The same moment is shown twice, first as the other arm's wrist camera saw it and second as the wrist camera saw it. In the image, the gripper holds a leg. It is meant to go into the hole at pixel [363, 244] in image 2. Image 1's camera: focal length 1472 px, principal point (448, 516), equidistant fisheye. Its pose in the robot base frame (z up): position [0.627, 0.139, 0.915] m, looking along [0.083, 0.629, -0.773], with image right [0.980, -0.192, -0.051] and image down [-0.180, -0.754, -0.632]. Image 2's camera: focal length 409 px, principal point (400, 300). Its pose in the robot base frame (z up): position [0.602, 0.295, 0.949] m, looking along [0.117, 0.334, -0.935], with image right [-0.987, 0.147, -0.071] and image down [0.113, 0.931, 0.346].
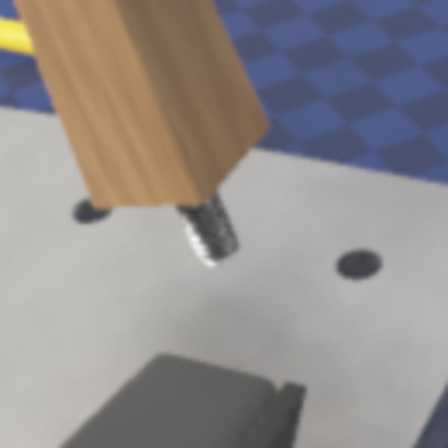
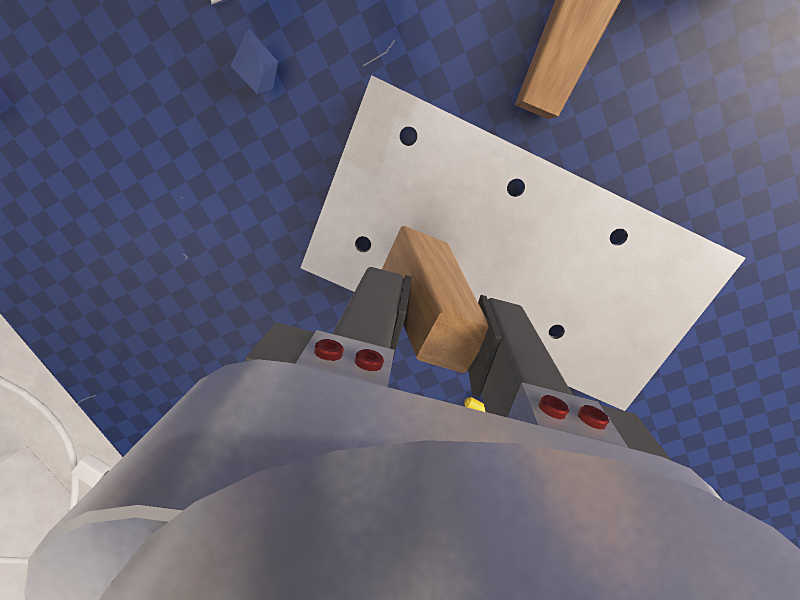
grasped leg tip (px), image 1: (219, 252)
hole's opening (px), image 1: (359, 264)
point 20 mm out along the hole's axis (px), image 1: (348, 174)
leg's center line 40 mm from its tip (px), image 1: (134, 53)
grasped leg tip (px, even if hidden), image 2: (408, 244)
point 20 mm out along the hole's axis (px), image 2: (356, 253)
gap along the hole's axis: 7 mm
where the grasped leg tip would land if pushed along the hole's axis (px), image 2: (409, 241)
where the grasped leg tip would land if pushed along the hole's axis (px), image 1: (225, 282)

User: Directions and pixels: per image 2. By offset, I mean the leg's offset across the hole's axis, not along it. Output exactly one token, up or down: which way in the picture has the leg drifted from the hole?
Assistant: up

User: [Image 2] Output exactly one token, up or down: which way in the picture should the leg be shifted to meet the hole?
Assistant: down

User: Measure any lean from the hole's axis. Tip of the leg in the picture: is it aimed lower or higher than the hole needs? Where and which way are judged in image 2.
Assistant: higher

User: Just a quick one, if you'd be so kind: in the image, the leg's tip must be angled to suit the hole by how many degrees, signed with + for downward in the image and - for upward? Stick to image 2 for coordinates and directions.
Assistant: +7°

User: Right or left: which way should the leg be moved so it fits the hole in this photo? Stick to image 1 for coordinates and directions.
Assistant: right
